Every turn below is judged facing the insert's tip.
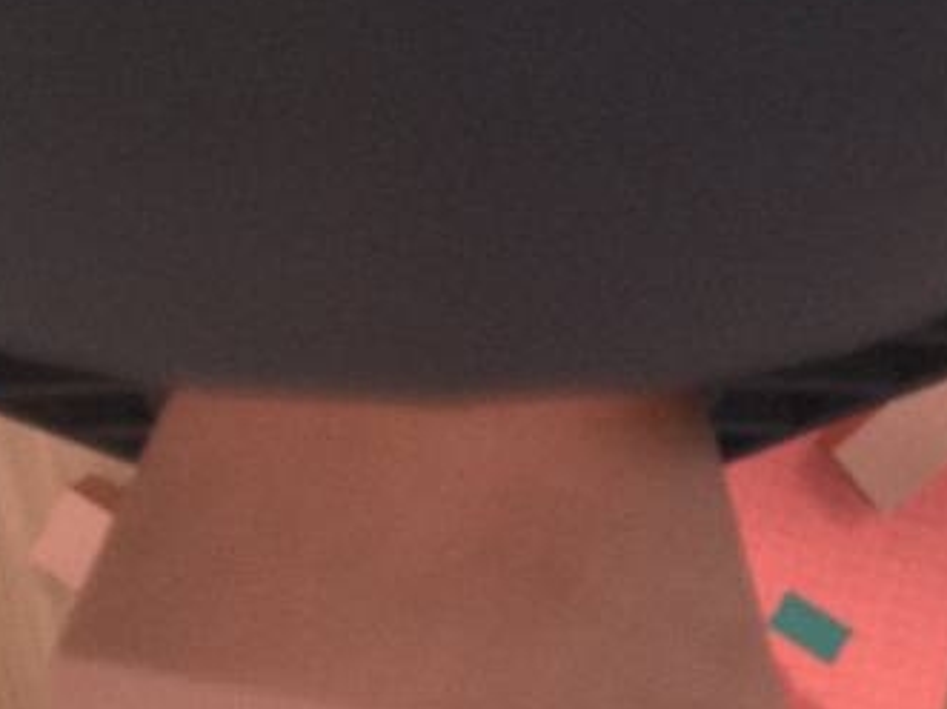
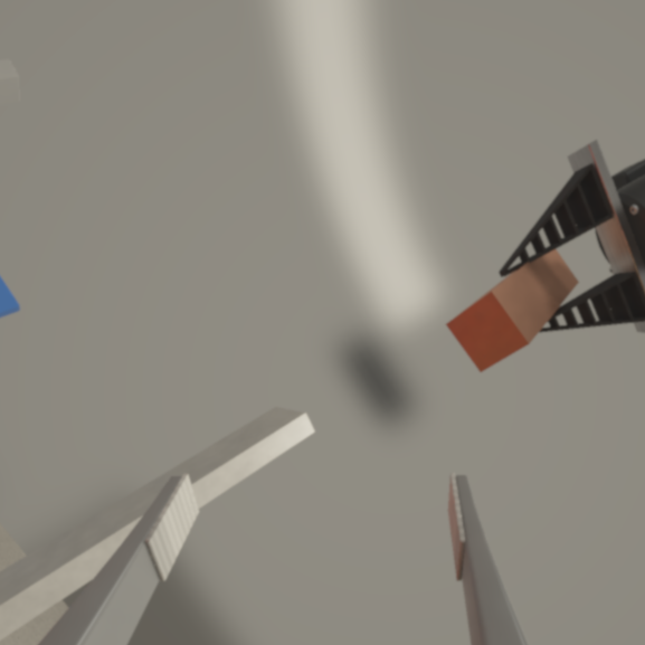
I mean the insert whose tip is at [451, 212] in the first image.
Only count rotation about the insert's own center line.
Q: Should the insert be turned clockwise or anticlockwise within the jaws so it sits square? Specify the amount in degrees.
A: clockwise, 12 degrees

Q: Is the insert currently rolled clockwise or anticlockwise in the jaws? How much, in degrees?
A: anticlockwise, 12 degrees
